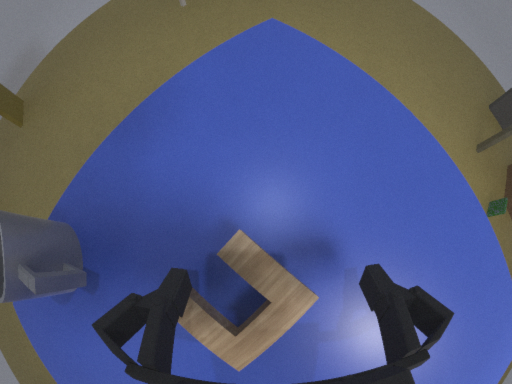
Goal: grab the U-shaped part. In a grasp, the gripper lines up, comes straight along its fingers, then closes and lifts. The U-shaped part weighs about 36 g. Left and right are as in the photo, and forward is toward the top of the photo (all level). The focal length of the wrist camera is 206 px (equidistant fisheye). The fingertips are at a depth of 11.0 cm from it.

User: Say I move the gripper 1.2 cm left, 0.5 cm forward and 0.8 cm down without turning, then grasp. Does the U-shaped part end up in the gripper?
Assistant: No.

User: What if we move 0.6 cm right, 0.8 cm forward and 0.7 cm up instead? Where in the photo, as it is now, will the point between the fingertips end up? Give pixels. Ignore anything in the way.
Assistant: (291, 269)
